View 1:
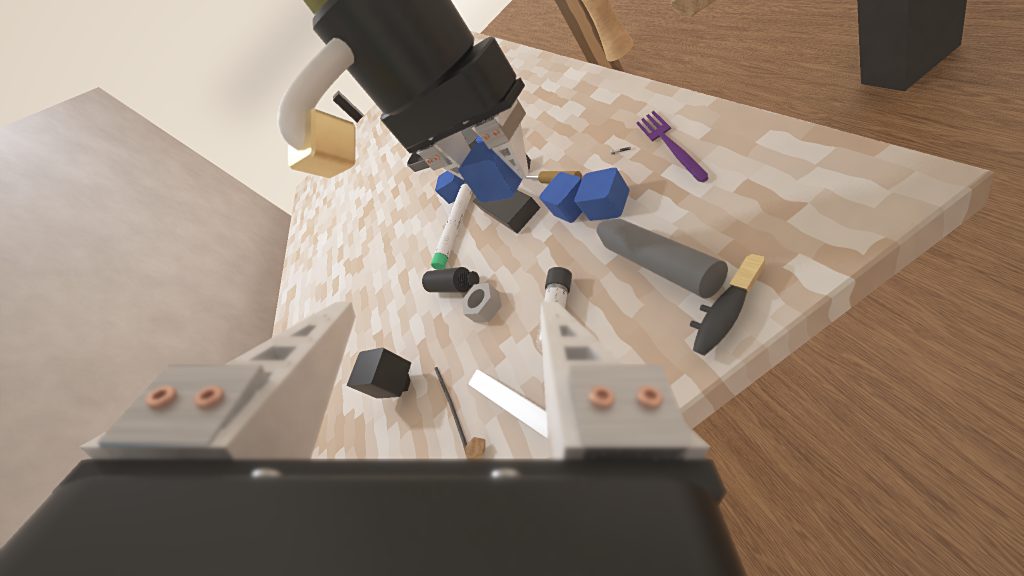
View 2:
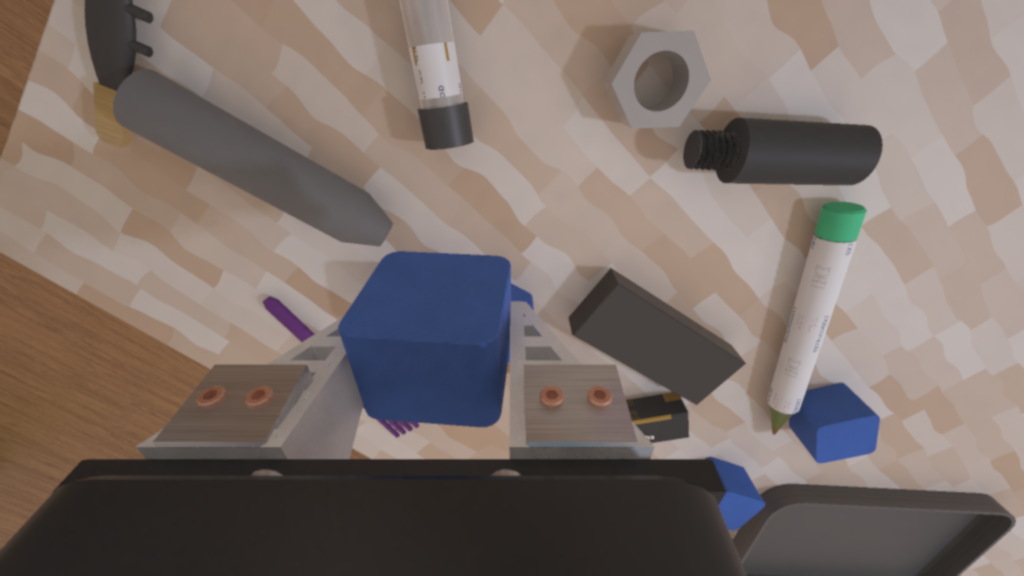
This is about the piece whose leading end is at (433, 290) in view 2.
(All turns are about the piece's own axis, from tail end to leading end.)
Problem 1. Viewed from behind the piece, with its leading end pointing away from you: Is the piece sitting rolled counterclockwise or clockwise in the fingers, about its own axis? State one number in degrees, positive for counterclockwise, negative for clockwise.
5
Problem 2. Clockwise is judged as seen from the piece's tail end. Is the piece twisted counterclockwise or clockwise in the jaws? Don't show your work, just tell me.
counterclockwise
